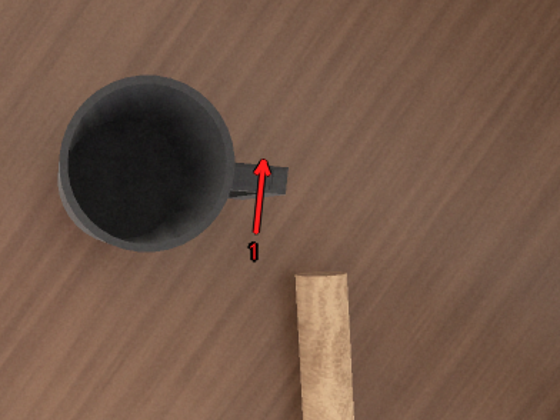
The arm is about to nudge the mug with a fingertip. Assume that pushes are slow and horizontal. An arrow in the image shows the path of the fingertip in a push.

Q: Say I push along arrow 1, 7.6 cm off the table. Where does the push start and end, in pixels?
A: From (256, 231) to (263, 161)

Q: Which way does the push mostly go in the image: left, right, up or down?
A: up

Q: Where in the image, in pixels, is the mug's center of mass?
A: (143, 175)

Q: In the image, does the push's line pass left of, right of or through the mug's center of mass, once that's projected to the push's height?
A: Right of it

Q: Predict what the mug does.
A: It slides, and turns counterclockwise by about 20° (seen from above).
